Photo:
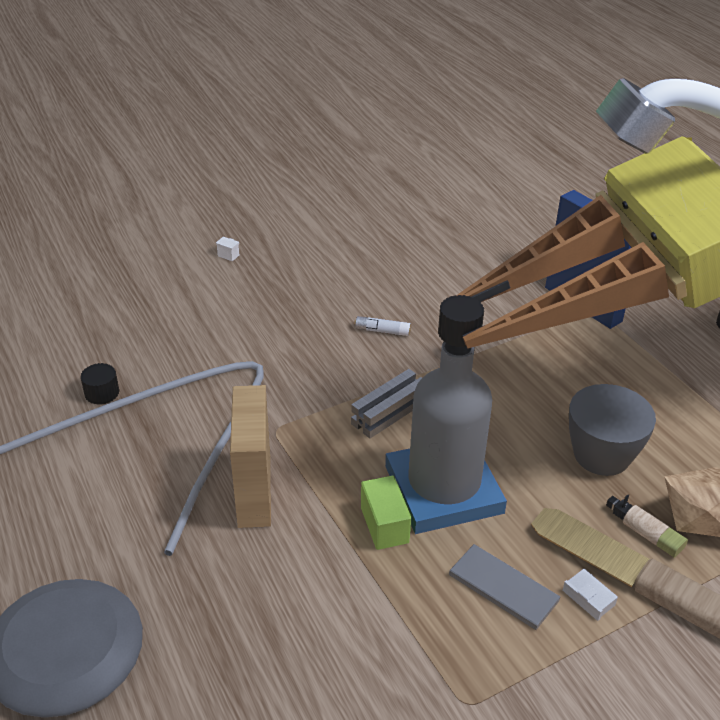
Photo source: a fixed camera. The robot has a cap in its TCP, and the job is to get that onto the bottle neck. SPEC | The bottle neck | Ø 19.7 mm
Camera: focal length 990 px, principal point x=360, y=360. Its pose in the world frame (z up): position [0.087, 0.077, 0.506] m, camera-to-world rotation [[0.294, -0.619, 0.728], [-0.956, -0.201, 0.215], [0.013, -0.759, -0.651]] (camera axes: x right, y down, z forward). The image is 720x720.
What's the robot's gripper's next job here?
It's lined up and straight, so slide it straight on.
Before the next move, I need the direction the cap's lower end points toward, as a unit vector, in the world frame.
[0.00, 0.00, -1.00]
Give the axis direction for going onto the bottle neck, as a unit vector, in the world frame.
[0.00, 0.00, -1.00]
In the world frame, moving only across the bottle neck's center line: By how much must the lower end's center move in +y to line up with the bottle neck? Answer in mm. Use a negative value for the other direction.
0.1
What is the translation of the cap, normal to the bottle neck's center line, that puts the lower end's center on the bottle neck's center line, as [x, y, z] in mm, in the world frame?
[0.1, 0.1, 0.0]
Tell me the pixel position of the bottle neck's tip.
x=458, y=346
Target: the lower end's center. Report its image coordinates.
x=459, y=333
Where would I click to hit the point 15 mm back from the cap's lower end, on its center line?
x=461, y=313
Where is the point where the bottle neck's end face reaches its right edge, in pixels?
x=474, y=348
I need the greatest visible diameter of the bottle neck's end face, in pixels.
33 px
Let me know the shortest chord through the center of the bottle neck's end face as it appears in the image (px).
21 px
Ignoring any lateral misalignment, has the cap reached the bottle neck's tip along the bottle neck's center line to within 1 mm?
no
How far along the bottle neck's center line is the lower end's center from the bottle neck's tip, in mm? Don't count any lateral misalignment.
10.6 mm
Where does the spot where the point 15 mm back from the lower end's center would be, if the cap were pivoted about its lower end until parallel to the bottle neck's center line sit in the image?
x=461, y=313
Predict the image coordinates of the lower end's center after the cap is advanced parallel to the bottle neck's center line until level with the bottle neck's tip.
x=458, y=346
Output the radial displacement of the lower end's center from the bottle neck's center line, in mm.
0.1 mm
